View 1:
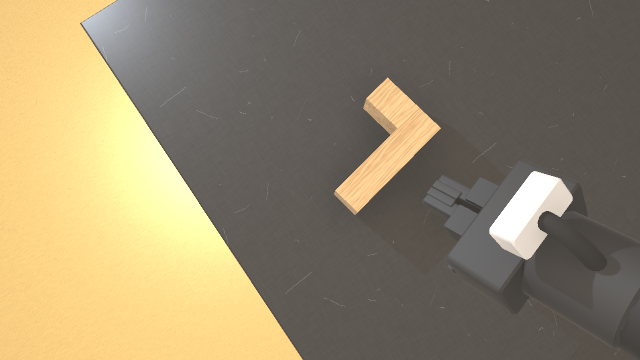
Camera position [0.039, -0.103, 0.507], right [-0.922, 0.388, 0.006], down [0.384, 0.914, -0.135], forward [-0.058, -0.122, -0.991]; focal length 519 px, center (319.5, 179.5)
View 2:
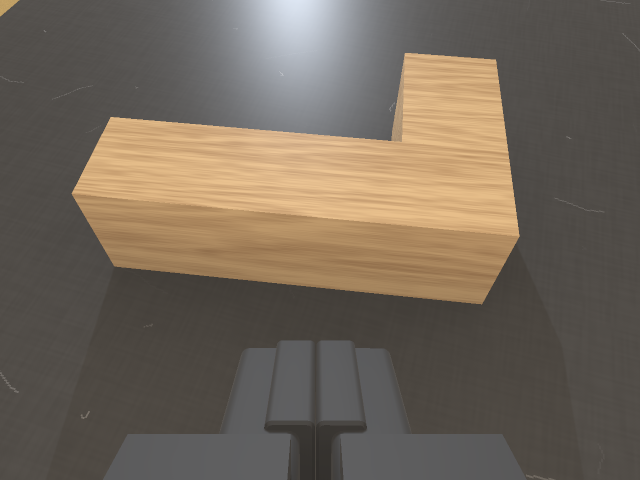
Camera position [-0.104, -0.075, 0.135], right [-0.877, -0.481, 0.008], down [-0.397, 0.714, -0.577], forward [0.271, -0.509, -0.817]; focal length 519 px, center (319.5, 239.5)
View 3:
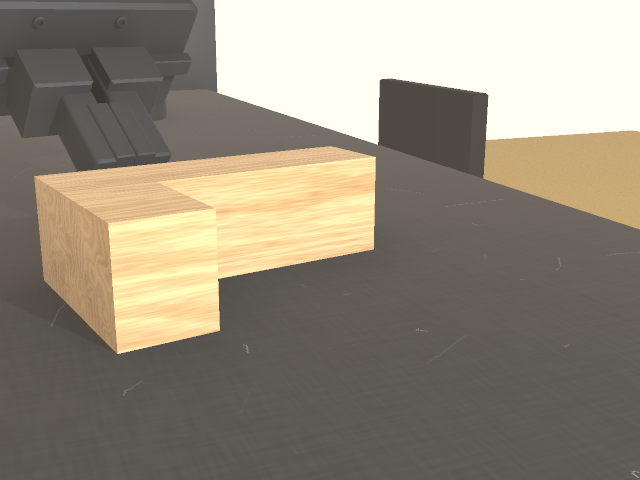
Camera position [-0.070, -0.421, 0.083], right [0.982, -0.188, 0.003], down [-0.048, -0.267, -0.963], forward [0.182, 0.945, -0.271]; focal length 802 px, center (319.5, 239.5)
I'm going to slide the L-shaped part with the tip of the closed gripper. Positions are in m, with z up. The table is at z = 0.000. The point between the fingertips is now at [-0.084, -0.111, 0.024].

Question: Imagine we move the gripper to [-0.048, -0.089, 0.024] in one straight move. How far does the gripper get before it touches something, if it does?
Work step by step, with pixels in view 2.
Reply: Path of the gripper's tip: [315, 382] to [122, 388]
Height above the table: 0.024 m to 0.024 m
Nothing is in the way.
Answer: All the way
